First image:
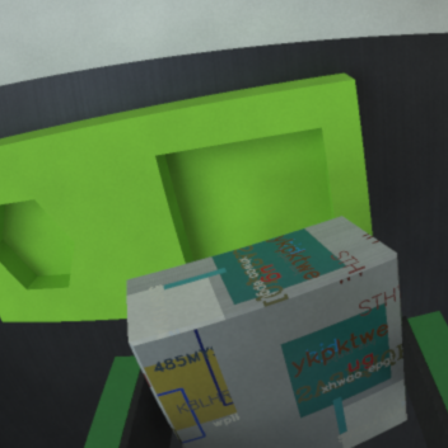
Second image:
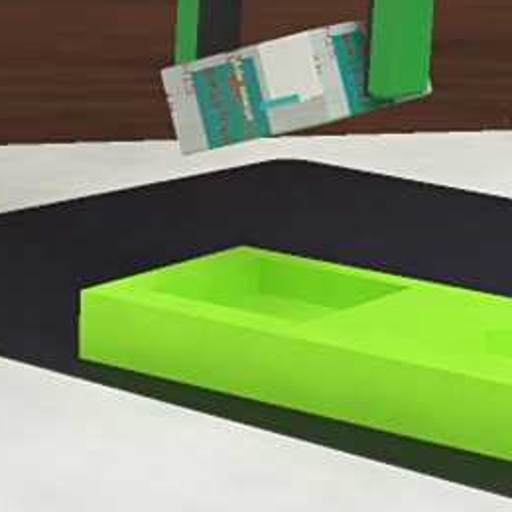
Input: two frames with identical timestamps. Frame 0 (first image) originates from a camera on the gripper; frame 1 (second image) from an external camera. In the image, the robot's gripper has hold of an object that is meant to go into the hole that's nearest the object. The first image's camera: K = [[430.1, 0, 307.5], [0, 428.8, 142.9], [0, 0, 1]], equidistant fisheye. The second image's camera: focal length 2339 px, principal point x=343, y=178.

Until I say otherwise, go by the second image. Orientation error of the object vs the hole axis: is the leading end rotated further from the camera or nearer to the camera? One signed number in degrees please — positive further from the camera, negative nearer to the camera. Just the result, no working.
-9
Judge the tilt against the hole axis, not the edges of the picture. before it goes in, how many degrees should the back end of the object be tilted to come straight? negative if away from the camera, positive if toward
+9°
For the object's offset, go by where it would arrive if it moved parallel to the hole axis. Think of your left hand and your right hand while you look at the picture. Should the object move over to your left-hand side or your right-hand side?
It should move over to the left-hand side.
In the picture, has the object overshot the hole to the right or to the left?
It has overshot to the right.
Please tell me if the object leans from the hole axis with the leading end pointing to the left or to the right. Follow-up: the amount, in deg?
16 degrees right
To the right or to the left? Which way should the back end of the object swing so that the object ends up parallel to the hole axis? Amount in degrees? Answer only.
16 degrees right
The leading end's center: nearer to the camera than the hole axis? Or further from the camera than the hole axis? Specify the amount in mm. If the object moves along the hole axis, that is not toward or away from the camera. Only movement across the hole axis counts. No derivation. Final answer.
9.4 mm further
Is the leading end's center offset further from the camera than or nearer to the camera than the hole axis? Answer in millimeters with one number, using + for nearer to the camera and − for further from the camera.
-9.4
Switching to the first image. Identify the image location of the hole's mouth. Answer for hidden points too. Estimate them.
x=252, y=219
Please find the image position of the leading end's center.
x=261, y=336
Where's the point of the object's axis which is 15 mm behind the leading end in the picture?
x=283, y=376
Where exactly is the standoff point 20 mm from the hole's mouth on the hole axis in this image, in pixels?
x=250, y=252
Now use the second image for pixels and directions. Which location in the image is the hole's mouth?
x=280, y=288
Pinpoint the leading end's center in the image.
x=308, y=124
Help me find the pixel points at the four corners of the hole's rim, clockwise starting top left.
x=145, y=289, x=259, y=256, x=412, y=287, x=304, y=323
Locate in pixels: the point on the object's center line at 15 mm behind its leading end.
x=294, y=66
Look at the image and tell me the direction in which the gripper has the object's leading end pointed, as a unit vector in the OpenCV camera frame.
[0.24, 0.97, 0.05]
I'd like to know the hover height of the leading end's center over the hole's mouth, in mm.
40.6
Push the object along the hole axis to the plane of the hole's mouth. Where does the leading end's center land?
x=302, y=280
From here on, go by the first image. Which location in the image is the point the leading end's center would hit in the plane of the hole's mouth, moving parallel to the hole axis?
x=262, y=249
